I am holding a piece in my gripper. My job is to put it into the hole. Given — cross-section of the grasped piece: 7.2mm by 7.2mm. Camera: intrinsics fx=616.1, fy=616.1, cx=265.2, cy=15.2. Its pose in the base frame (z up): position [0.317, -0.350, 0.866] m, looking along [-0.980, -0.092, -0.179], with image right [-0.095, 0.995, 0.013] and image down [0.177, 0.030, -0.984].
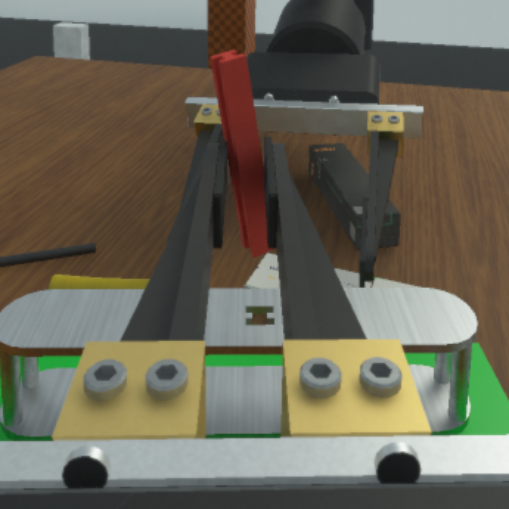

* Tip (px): (259, 247)
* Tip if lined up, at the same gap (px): (260, 254)
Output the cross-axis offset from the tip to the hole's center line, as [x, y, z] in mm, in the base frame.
[3.4, 0.6, 0.0]
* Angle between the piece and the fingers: 86 deg
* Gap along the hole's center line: 18.9 mm
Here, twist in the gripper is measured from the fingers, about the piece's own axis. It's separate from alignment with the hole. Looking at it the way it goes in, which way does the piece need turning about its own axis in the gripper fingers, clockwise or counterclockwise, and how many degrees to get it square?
28° clockwise
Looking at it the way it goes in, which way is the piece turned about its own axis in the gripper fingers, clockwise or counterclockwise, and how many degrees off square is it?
28° counterclockwise
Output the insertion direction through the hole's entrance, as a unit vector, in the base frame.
[0.00, 0.00, -1.00]
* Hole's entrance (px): (259, 315)
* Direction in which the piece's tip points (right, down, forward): [0.14, 0.96, 0.24]
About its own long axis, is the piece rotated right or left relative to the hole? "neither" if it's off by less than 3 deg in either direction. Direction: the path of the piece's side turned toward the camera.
Right
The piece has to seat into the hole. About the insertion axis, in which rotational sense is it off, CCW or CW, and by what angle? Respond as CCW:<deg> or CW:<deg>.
CCW:27
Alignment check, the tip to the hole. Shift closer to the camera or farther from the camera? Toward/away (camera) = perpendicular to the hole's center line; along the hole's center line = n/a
Closer
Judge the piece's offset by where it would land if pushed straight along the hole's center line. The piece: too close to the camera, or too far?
Too far
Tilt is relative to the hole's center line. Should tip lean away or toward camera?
toward
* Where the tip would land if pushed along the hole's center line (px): (258, 307)
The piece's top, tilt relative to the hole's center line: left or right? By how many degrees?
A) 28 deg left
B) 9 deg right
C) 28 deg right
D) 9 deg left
D
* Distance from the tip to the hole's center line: 3.4 mm
